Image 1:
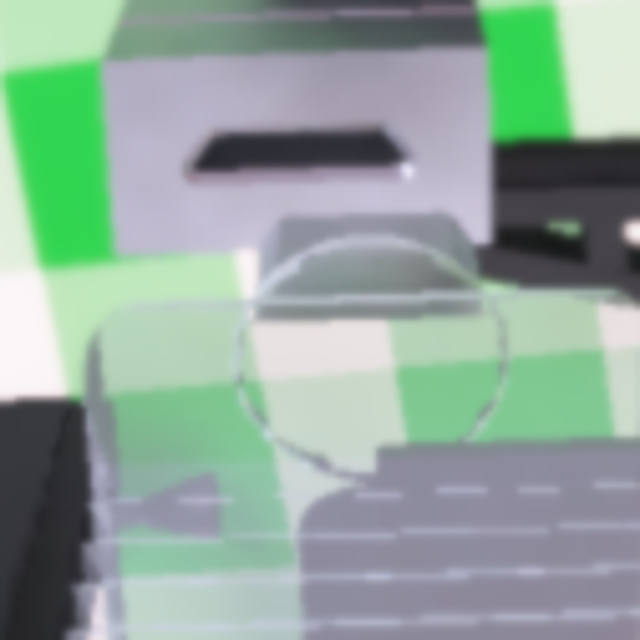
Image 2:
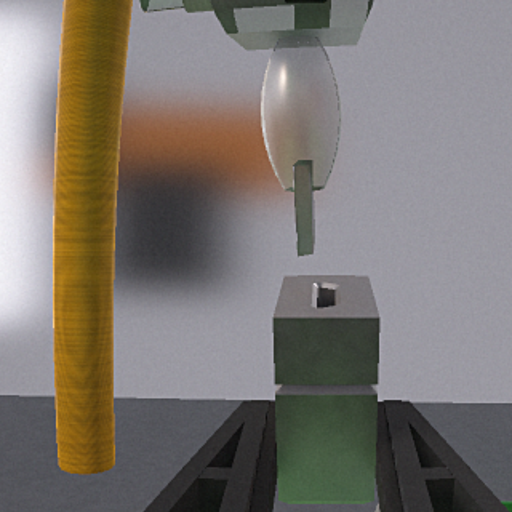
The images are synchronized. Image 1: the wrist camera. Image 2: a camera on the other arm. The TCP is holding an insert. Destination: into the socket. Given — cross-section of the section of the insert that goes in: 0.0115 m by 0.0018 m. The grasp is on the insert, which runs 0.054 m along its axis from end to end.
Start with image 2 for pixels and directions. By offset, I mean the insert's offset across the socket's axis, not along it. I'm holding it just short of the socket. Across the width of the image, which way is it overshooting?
To the left.
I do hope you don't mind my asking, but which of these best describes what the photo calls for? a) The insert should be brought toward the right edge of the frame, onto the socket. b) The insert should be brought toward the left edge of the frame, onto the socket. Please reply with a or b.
a
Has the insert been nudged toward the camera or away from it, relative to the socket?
Toward it
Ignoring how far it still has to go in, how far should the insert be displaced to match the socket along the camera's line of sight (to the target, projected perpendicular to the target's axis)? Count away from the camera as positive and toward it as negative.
+4 mm
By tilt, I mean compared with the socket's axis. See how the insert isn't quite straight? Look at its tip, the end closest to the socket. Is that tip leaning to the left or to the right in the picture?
Right
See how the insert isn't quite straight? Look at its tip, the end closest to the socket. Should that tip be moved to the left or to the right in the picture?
Left
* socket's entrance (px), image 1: [298, 153]
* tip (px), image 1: [365, 228]
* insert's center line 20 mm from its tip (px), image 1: [372, 395]
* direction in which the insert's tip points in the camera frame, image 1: [-0.04, -0.44, 0.90]
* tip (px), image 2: [307, 247]
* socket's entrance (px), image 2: [326, 294]
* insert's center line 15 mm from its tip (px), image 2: [301, 117]
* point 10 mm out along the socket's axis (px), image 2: [326, 213]
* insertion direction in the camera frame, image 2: [0.00, 0.93, 0.36]
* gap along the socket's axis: 7 mm
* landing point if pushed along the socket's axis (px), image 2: [307, 301]
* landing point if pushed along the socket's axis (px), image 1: [364, 188]
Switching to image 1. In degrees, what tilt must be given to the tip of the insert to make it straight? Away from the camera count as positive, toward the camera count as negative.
+2.0°
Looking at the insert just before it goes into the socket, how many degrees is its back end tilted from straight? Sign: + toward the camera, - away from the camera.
-2.0°
